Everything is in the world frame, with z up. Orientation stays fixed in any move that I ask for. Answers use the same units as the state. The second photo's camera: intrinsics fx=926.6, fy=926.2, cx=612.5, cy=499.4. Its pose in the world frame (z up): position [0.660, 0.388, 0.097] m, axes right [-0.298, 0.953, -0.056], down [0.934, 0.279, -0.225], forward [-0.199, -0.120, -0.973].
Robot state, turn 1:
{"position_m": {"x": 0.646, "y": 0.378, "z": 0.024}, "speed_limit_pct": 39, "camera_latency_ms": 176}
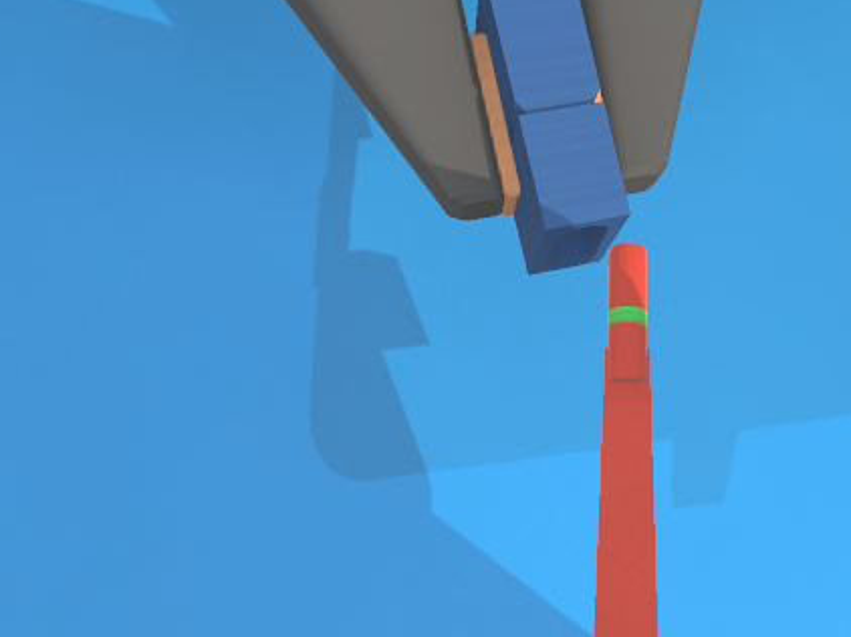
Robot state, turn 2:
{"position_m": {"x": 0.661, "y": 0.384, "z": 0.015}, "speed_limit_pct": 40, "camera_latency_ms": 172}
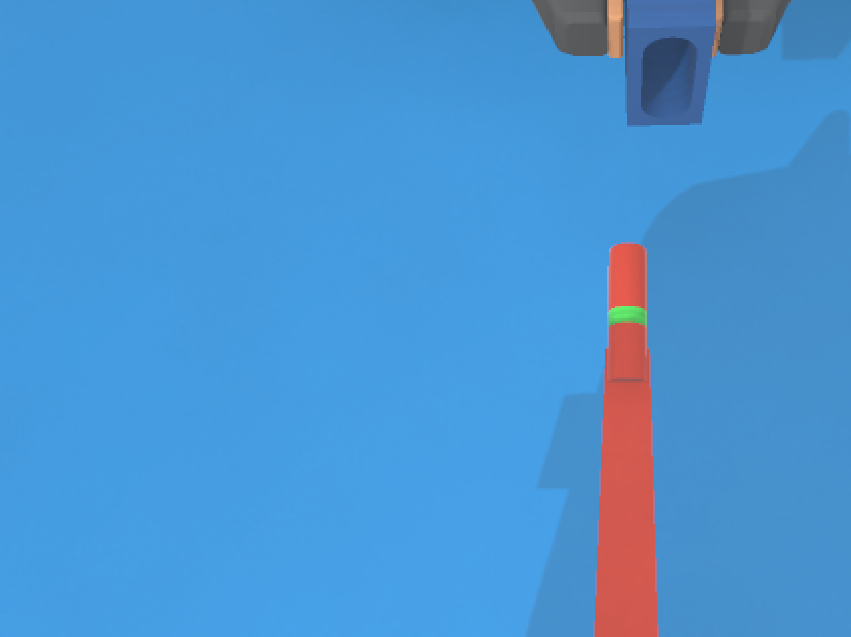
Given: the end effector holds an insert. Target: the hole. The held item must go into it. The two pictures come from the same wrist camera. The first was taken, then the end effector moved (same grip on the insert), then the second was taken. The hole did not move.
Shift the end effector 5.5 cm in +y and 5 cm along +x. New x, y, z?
{"x": 0.711, "y": 0.439, "z": 0.015}
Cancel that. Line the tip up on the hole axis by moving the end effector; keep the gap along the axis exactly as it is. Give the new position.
{"x": 0.660, "y": 0.388, "z": 0.014}
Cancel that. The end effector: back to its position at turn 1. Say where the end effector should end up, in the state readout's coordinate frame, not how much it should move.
{"x": 0.646, "y": 0.378, "z": 0.024}
